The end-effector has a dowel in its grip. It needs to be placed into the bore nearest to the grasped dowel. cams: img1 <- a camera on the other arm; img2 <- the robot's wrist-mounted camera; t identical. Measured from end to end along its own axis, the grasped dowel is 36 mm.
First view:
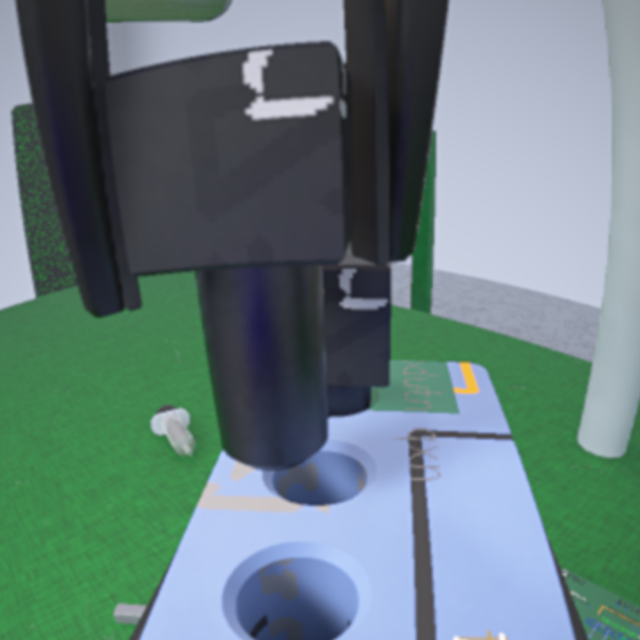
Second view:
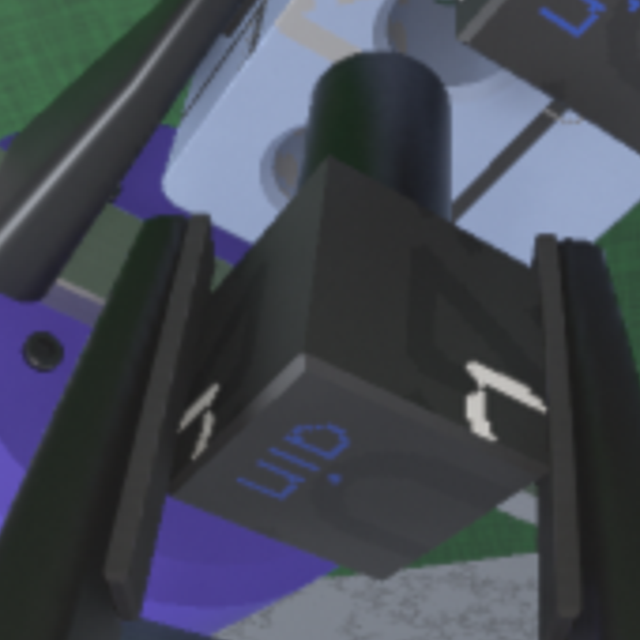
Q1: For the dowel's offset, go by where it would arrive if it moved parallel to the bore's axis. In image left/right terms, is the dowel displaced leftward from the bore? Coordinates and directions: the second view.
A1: Yes

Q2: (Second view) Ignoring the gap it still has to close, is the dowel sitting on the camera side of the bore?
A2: No
